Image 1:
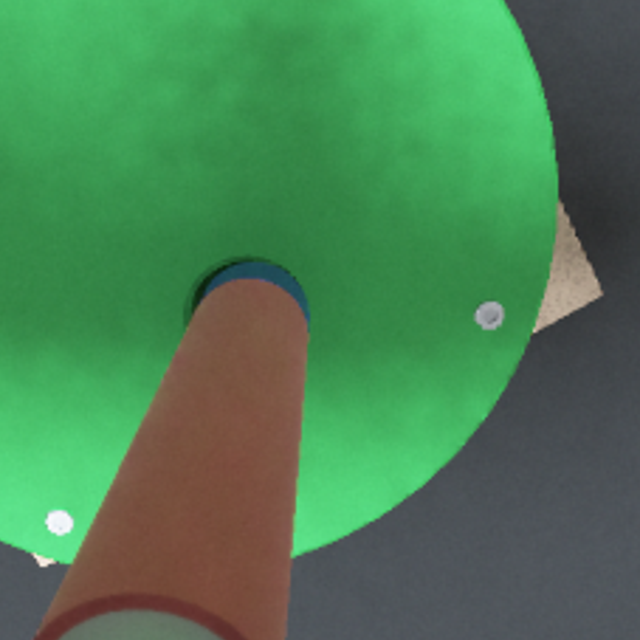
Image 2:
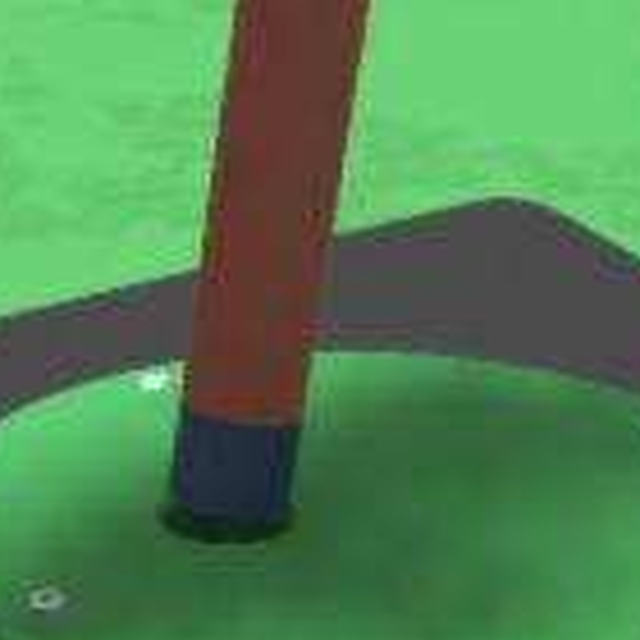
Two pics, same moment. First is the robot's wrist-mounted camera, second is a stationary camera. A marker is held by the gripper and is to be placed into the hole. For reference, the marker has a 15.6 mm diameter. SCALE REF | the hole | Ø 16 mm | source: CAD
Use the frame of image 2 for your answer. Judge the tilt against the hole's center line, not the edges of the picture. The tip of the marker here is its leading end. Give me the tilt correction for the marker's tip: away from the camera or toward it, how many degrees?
Away from the camera, 2°
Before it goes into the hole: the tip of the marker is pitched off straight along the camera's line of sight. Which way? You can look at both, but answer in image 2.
Toward the lens
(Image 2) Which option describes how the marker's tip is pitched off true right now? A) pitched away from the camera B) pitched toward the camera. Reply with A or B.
B
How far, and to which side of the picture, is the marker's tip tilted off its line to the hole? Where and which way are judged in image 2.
6° to the left
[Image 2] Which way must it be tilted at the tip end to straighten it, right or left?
right
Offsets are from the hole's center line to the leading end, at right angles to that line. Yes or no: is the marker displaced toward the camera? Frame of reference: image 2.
Yes
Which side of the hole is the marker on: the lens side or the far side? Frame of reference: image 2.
the lens side
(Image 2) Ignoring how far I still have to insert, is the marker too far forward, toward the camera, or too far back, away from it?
It's too far forward.
